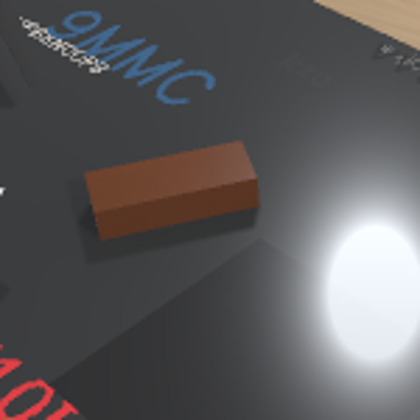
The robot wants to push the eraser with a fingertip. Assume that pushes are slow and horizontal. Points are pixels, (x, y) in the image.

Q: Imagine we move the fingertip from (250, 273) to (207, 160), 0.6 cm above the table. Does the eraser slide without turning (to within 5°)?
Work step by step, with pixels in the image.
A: In the image, it goes mostly up.
The center of mass is at (172, 189).
The push's line passes right of the center of mass.
Pushing up, right of the center of mass, turns it counterclockwise.
Answer: No
